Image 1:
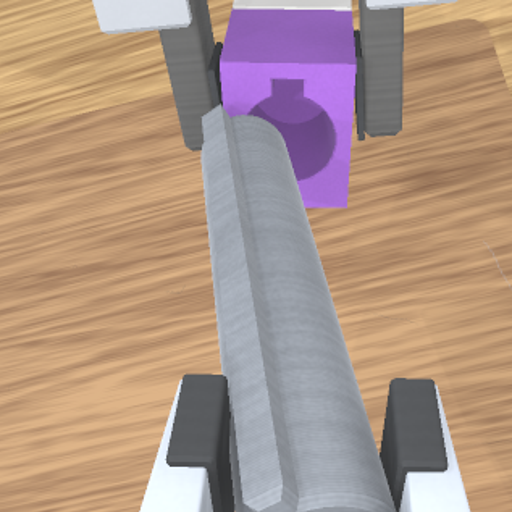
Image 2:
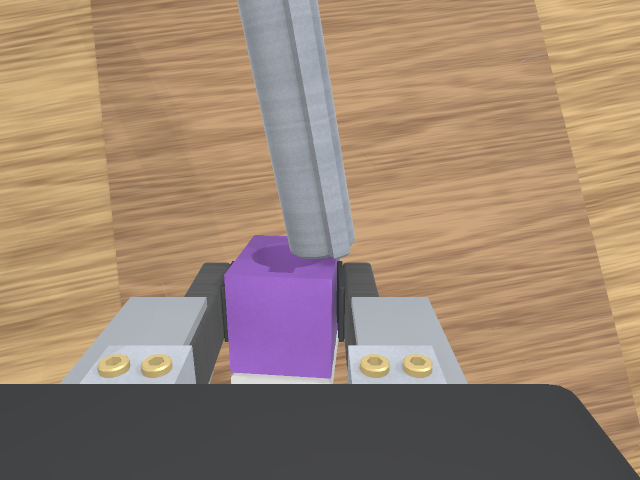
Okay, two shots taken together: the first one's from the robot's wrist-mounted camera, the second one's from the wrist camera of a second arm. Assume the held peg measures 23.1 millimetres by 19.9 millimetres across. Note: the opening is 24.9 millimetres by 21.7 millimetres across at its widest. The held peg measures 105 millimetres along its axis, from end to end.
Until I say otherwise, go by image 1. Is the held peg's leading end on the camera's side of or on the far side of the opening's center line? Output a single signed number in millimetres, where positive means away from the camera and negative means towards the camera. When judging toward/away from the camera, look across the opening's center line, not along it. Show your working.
Image 1: tip at x=244, y=155, opening at x=288, y=141
Image 2: tip at x=323, y=246, opening at x=288, y=254
Let g be the gap along the axis, d the offset away from image 1's camera, and s the offset to the right in image 1
s ≈ -9.8 mm
In image 1 it looks 3.9 mm out along the axis: 0.48 g + 0.88 d + 0.05 s = 3.9
In image 2 it looks 2.1 mm out along the axis: 0.94 g + 0.33 d + 0.1 s = 2.1
Solving: g = 1.9 mm, d = 4.0 mm
Answer: +4.0
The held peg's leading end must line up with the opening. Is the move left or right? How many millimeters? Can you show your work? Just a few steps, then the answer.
Tip at x=244, y=155, opening at x=288, y=141
Gap along the axis ≈ 1.9 mm
Pushed straight in, it lands at x=244, y=151
Its miss has a component of 42.4 px left
Scale that way ≈ 4.32 px/mm
Offset = 42.4 / 4.32 = 9.8 mm
Answer: 9.8 mm right
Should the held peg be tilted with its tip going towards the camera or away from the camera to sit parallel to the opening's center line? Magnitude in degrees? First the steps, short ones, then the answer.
If it were straight, the held peg would be seen about 30° from end-on
It's seen about 26° from end-on
Its back end leans 30 - 26 = 4° towards the camera, so its tip points away from the camera
Answer: 4° towards
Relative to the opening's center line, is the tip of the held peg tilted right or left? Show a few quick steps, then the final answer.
Tip at x=244, y=155
50 mm back along its center line: x=269, y=282
If it were straight, that would be at x=223, y=297
The difference has a component of 44.2 px right
At about 5.55 px/mm, that's 44.2 / 5.55 = 8.0 mm
Its back end leans asin(8.0 / 50) = 9° that way, so its tip points left
Answer: Left
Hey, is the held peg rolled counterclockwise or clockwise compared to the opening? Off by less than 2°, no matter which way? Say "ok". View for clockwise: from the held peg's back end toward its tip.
Counterclockwise
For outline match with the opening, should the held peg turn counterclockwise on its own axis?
No
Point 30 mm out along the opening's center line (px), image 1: x=283, y=216
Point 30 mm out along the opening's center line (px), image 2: x=286, y=153
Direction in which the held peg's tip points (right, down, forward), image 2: [0.17, 0.92, 0.35]
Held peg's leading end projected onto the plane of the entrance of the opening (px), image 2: x=323, y=252
